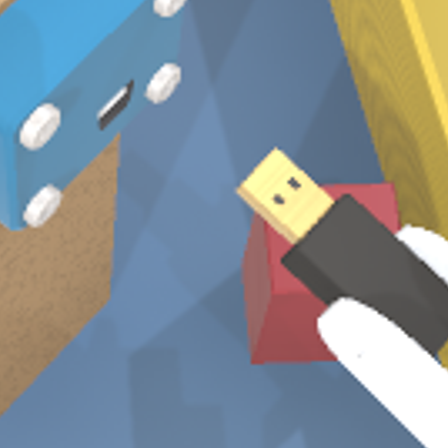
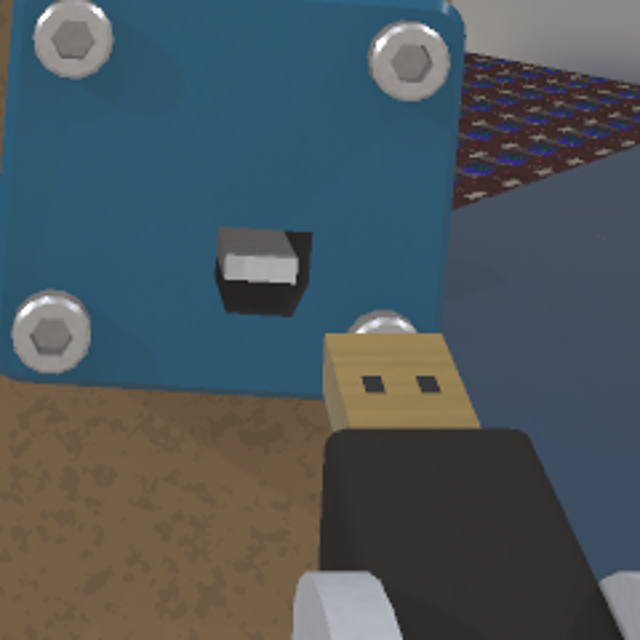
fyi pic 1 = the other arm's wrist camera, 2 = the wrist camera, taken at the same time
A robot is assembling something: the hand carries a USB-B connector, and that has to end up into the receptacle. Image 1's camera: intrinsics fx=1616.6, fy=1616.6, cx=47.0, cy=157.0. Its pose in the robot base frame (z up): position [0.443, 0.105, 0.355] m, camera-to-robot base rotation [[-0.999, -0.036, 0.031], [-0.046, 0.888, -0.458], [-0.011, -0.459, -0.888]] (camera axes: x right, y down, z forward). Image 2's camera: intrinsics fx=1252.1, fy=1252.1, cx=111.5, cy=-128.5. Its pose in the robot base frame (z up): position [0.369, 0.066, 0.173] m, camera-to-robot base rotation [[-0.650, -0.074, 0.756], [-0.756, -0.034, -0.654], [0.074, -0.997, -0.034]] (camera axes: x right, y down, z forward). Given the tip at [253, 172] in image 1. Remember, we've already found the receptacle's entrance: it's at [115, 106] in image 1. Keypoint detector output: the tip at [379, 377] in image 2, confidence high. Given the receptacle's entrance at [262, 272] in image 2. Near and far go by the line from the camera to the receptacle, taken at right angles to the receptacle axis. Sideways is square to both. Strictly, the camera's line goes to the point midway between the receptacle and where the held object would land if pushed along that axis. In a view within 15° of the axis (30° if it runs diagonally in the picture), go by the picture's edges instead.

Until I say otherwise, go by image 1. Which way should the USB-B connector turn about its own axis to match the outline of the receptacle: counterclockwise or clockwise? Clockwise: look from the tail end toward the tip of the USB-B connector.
clockwise
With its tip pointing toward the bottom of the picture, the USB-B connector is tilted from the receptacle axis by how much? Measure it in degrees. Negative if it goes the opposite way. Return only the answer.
-6
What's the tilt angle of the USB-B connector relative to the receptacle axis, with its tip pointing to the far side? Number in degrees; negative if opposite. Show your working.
If it were straight, the USB-B connector would be seen about 78° from end-on
It's seen about 89° from end-on
Its tail end leans 89 - 78 = 11° to the far side, so its tip points to the near side
Answer: -11
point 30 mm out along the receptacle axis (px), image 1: [267, 222]
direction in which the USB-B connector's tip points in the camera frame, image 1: [-0.72, -0.68, 0.12]
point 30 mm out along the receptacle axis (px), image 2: [332, 438]
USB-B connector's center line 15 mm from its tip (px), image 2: [433, 542]
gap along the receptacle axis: 23.5 mm
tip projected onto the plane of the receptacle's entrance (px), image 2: [314, 260]
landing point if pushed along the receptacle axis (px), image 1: [134, 83]
